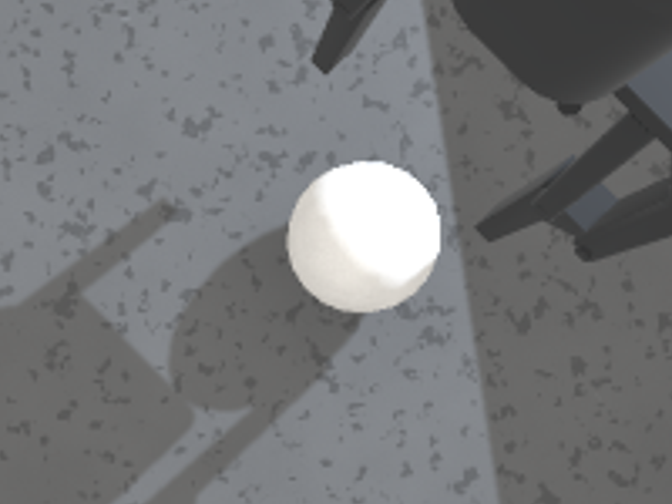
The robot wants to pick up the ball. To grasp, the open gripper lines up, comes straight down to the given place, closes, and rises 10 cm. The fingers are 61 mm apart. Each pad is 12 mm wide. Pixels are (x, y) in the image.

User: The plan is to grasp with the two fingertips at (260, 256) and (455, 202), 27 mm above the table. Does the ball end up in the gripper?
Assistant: Yes
